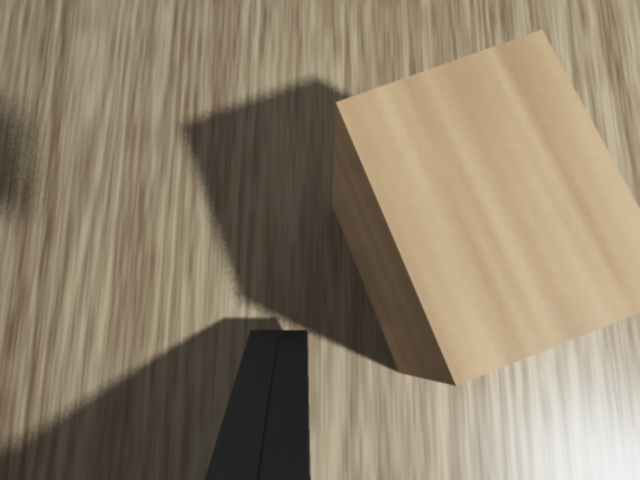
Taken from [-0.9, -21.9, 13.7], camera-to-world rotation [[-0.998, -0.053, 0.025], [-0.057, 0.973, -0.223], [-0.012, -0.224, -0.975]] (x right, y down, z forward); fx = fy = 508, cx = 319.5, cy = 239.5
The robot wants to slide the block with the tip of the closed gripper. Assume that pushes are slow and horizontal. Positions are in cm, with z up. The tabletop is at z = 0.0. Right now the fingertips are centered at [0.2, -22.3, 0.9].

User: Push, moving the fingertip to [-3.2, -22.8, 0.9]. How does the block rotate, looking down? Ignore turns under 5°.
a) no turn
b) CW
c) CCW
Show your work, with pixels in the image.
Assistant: The push goes from [280, 337] to [420, 327].
In the image, it goes mostly right.
The center of mass is at [456, 236]. Projected to the push's height, it's at [436, 254].
The push's line passes below the center of mass.
Pushing right, below the center of mass, turns it counterclockwise.
Answer: c

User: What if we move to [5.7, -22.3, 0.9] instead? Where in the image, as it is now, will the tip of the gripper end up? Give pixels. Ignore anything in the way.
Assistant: [62, 324]
